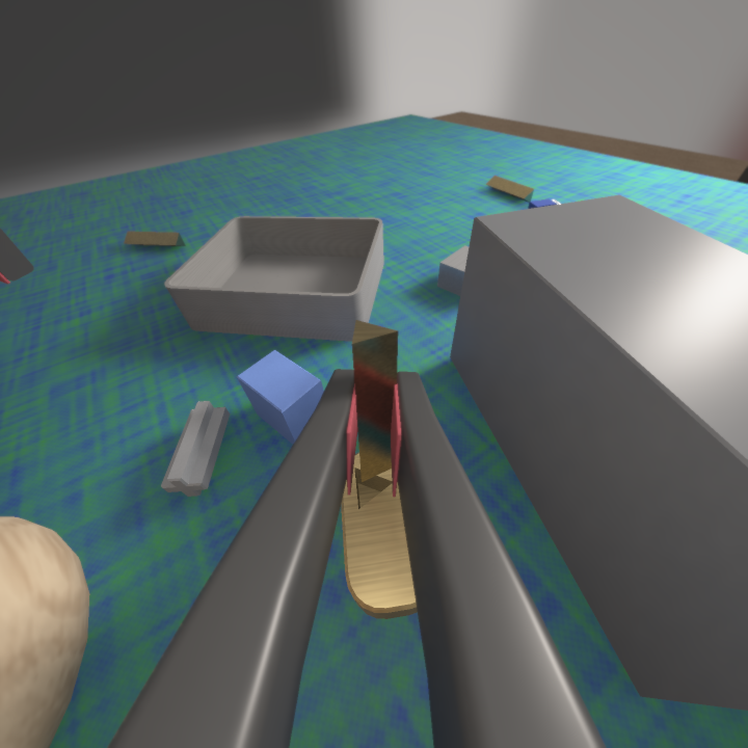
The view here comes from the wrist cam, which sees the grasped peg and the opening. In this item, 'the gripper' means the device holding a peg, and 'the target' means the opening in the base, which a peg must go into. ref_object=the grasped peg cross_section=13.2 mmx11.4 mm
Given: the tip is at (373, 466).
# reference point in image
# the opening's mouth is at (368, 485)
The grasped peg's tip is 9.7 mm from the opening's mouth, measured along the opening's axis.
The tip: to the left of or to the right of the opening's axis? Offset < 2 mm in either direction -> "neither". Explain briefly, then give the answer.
Tip at (373, 466), opening at (368, 485)
Gap along the axis ≈ 9.7 mm
Pushed straight in, it lands at (374, 478)
Its miss has a component of 6.7 px to the right
Scale that way ≈ 2.66 px/mm
Offset = 6.7 / 2.66 = 2.5 mm
So: right
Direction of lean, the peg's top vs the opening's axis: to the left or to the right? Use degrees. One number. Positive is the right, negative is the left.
+3
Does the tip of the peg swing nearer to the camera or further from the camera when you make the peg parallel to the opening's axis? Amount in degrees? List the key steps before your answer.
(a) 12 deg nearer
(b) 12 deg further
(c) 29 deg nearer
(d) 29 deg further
Tip at (373, 466)
50 mm back along its center line: (369, 345)
If it were straight, that would be at (362, 371)
The difference has a component of 28.7 px further from the camera
At about 2.78 px/mm, that's 28.7 / 2.78 = 10.3 mm
Its top leans asin(10.3 / 50) = 12° that way, so its tip points nearer to the camera
So: b
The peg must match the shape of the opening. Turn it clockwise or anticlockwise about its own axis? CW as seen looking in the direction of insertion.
anticlockwise
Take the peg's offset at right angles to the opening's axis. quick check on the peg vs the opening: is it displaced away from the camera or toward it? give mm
away from the camera, 2.4 mm
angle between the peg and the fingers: 82 deg
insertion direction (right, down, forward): [0.05, 0.67, 0.74]
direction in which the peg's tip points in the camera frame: [0.02, 0.81, 0.58]
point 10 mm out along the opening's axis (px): (367, 473)
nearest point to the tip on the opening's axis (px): (367, 474)
